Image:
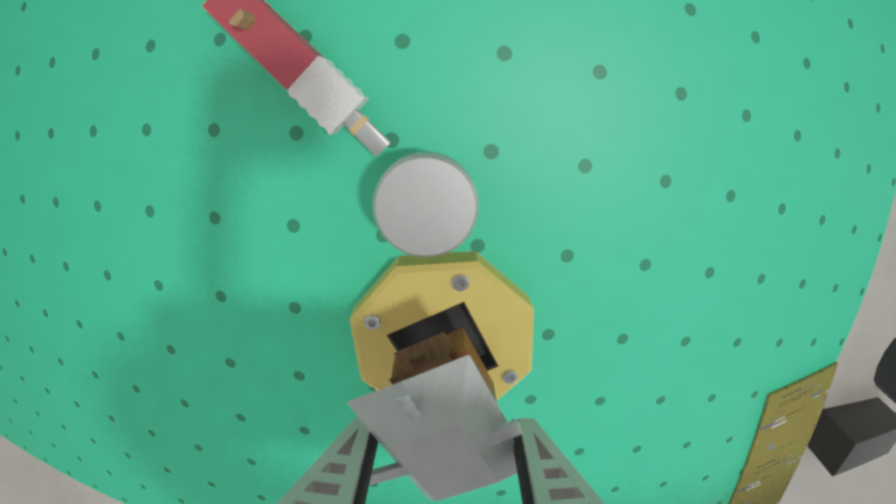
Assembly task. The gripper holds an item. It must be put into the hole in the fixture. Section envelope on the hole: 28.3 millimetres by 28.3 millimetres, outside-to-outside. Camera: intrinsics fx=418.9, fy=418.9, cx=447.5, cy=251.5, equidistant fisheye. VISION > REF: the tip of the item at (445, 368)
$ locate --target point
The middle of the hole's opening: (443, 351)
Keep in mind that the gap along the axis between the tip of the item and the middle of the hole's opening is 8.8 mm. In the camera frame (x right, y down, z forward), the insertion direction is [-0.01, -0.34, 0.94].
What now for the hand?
It's lined up and straight, so slide it straight in.

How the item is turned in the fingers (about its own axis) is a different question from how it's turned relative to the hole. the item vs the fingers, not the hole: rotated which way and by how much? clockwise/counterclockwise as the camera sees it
counterclockwise, 27°

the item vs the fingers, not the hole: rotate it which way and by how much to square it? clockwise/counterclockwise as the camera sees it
clockwise, 27°

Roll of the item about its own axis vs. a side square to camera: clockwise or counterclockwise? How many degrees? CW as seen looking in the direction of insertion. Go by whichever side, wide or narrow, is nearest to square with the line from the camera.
counterclockwise, 26 deg
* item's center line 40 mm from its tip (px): (446, 455)
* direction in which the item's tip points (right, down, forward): [-0.01, -0.34, 0.94]
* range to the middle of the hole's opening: 14.9 cm
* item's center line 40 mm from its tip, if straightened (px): (445, 455)
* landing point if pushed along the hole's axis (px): (445, 353)
